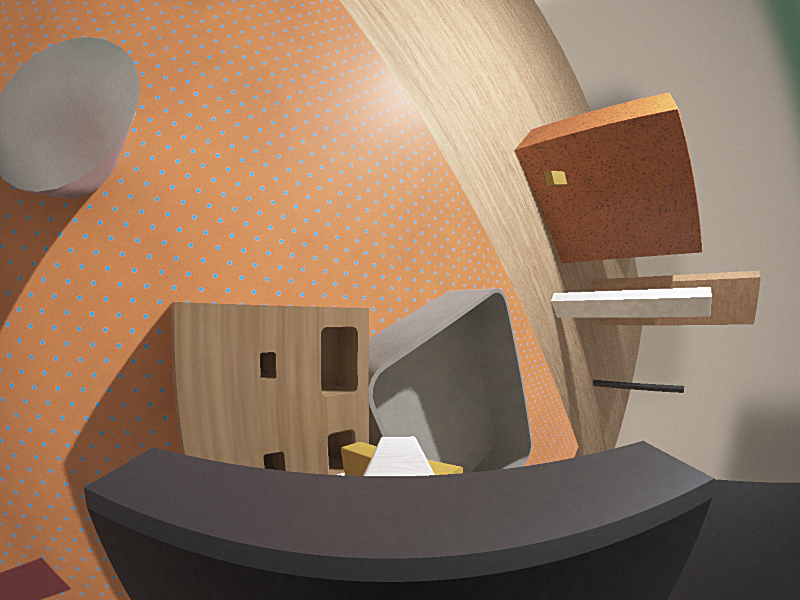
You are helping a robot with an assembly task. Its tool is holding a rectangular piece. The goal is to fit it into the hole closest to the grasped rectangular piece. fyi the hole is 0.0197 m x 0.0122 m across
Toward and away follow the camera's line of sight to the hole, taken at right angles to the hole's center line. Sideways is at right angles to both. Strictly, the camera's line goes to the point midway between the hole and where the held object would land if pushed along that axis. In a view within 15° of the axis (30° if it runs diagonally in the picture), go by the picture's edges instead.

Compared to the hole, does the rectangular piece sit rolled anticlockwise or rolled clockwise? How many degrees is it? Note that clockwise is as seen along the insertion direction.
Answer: anticlockwise, 2°
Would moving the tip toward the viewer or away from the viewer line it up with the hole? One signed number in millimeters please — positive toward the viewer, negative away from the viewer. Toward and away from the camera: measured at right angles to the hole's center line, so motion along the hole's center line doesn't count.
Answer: 0
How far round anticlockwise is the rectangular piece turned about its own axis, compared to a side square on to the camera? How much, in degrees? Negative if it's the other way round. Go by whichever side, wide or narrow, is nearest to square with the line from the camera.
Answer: 35
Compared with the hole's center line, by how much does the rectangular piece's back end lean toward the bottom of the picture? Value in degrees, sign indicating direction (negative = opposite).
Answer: -8
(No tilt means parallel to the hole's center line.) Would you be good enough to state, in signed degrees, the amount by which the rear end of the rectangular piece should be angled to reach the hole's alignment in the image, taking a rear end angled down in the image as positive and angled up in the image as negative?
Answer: +8°
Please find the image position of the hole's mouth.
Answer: [341, 454]
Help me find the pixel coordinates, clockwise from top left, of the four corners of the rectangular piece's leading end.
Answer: [340, 447], [361, 441], [366, 480], [346, 488]
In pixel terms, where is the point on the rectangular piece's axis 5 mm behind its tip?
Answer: [361, 467]
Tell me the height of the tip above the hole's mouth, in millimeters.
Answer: 11 mm
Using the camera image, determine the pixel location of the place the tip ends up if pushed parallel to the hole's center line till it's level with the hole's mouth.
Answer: [340, 455]
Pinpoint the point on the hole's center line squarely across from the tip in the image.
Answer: [355, 463]
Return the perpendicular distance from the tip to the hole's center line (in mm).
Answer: 1 mm
